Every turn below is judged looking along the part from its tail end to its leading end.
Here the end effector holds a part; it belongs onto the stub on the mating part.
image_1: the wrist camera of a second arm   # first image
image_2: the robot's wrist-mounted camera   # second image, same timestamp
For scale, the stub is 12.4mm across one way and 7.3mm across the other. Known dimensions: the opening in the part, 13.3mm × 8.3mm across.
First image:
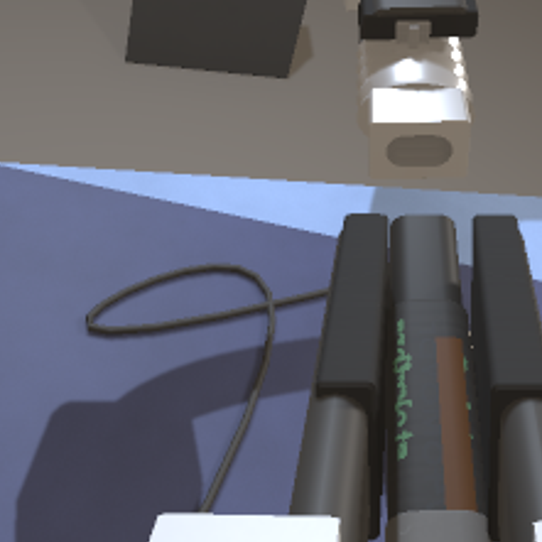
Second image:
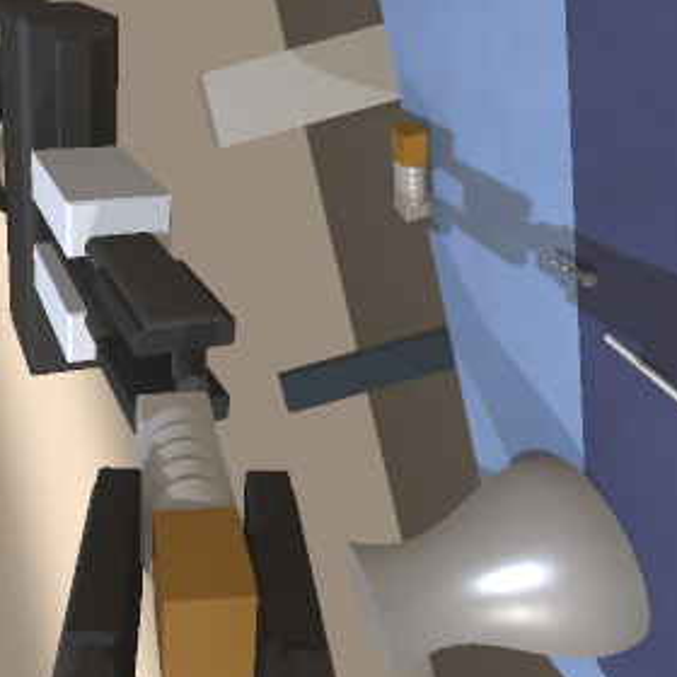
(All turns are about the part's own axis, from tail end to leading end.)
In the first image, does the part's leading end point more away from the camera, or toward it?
toward
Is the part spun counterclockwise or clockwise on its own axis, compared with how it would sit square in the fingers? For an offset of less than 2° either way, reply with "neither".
neither
